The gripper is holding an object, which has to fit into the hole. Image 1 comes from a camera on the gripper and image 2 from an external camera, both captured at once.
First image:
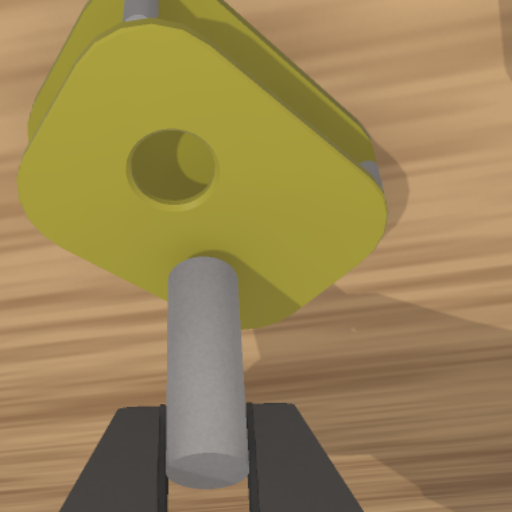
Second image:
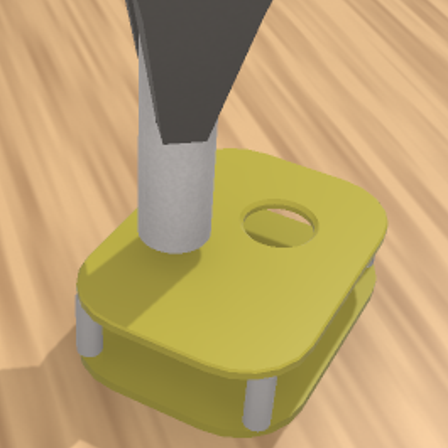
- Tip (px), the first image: (202, 282)
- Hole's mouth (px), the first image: (173, 173)
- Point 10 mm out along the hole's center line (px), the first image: (172, 213)
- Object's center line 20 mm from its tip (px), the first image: (204, 364)
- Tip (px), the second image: (174, 230)
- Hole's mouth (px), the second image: (279, 222)
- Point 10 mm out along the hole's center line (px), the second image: (284, 181)
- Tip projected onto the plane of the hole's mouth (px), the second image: (173, 245)
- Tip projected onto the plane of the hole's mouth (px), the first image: (202, 268)
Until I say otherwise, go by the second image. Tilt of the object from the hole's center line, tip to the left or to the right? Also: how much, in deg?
Right, 1°
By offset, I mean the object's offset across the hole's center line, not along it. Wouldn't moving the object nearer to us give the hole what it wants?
No
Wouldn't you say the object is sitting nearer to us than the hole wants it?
Yes
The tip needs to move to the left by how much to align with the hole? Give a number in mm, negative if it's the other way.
-20.2
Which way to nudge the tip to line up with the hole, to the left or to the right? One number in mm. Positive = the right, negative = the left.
20.2
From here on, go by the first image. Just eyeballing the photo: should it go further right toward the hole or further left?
It should go further left.
